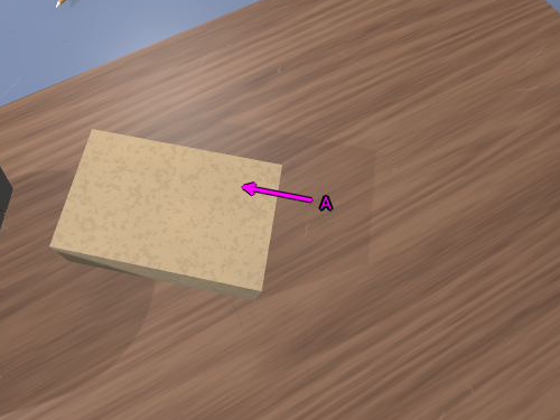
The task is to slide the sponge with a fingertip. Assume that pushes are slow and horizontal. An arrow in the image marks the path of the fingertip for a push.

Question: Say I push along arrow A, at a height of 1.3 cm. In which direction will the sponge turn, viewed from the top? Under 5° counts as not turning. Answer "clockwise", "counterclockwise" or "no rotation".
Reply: counterclockwise
